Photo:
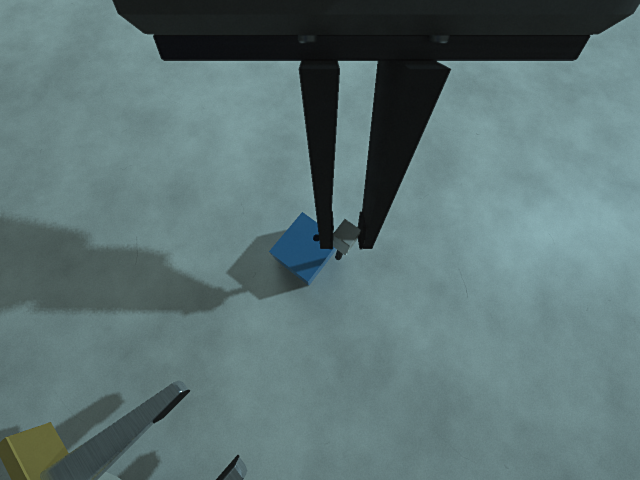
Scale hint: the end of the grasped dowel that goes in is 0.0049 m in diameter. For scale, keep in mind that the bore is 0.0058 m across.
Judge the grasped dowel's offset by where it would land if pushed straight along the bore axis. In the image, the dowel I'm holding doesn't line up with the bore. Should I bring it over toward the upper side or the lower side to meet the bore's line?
upper
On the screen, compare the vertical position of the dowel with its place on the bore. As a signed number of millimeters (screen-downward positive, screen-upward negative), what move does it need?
-15.2 mm
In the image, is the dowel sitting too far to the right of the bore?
Yes
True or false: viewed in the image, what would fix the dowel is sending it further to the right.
False
